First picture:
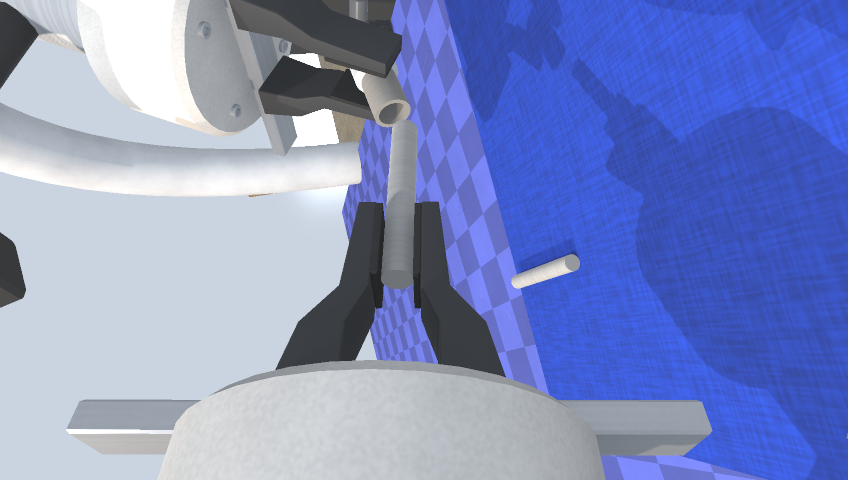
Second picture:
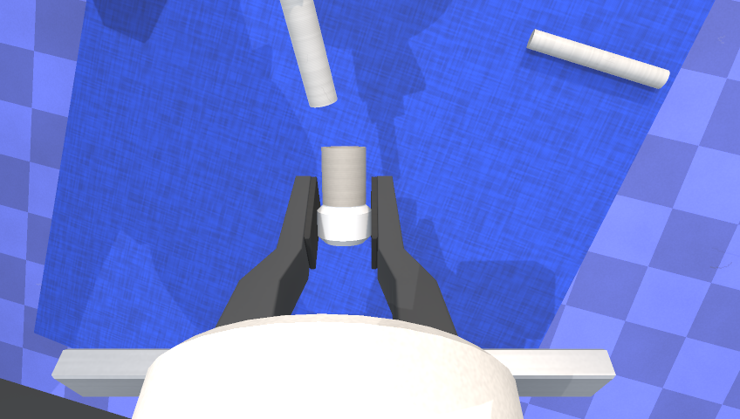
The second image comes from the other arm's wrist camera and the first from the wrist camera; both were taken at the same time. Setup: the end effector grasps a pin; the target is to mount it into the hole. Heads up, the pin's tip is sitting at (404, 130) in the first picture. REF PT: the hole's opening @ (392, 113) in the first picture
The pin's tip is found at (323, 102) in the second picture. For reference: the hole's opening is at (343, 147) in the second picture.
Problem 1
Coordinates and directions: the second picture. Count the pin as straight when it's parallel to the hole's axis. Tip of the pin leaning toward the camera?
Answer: No
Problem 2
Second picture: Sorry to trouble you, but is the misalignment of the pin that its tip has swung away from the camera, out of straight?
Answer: Yes
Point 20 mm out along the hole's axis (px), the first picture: (413, 161)
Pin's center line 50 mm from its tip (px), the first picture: (398, 261)
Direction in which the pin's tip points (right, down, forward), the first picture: [0.00, -0.76, 0.65]
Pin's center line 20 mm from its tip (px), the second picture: (302, 22)
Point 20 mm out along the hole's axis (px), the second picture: (342, 69)
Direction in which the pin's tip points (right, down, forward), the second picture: [0.20, 0.84, 0.51]
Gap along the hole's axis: 11.8 mm
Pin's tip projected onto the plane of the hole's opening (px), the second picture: (324, 147)
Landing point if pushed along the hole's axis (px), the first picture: (392, 102)
